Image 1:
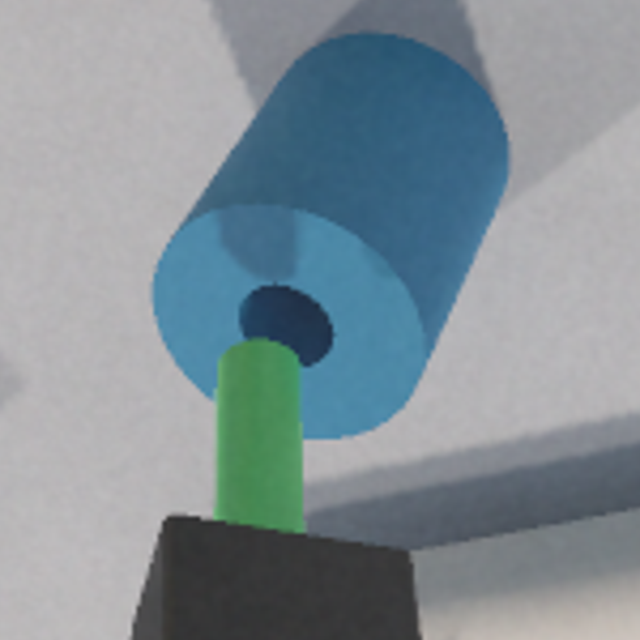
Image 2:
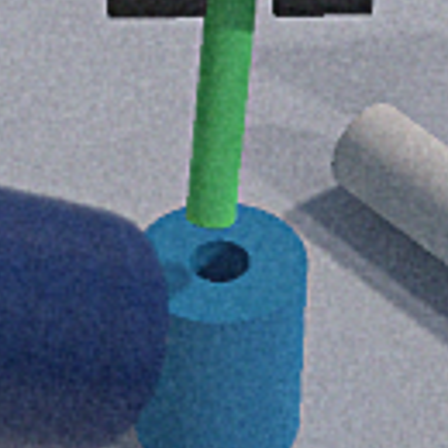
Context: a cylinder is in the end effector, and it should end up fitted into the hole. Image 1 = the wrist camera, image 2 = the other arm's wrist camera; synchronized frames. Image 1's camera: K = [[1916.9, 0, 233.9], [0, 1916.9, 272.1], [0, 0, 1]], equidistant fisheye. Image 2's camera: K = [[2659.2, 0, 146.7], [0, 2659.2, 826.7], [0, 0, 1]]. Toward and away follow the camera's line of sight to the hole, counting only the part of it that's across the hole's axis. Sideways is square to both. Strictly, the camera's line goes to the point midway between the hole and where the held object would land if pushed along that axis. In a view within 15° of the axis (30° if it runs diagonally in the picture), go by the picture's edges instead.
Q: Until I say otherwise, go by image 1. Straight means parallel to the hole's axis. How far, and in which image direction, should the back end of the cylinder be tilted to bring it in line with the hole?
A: 21° to the left
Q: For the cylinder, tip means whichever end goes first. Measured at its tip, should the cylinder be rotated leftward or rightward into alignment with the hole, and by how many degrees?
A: Rightward, 21°
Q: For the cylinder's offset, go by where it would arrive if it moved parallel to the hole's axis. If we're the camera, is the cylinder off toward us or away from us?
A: toward us
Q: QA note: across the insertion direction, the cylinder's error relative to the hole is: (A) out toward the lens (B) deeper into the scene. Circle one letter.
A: A
